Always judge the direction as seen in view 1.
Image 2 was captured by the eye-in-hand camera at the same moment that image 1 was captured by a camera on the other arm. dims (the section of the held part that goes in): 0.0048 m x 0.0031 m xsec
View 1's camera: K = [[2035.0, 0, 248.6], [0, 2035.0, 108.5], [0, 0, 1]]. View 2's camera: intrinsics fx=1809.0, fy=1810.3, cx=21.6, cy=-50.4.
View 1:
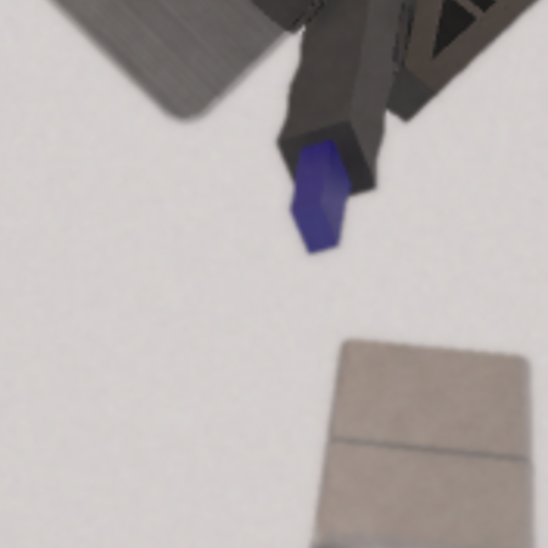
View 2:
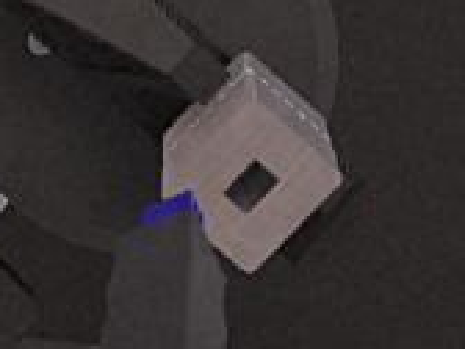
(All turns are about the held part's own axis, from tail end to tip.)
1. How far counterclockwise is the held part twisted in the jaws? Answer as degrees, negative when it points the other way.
-30

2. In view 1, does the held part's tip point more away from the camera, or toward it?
toward

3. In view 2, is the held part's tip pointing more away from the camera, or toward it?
away

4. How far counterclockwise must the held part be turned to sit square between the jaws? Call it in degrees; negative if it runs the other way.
30
